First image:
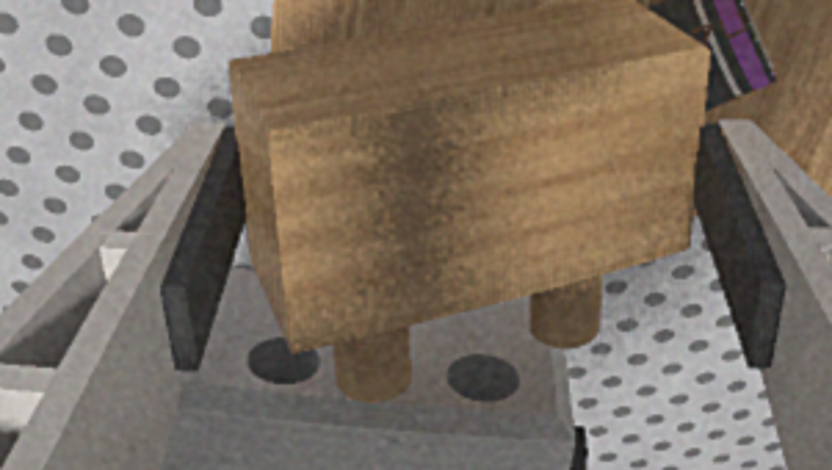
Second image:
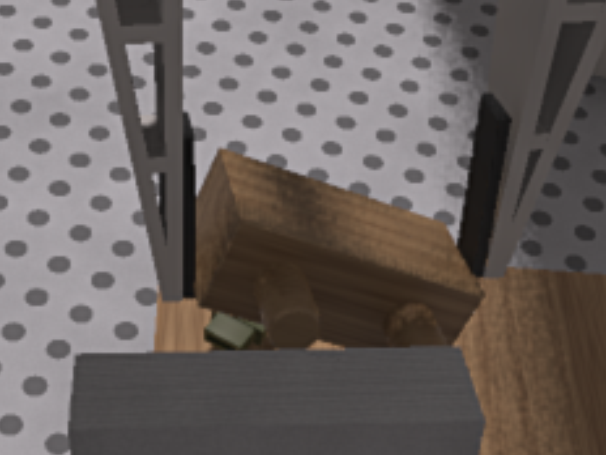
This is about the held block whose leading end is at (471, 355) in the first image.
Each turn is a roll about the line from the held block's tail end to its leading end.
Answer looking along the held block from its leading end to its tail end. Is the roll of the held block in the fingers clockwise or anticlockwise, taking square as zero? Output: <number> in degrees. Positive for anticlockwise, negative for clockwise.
-23
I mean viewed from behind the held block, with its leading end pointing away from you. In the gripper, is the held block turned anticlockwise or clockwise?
anticlockwise
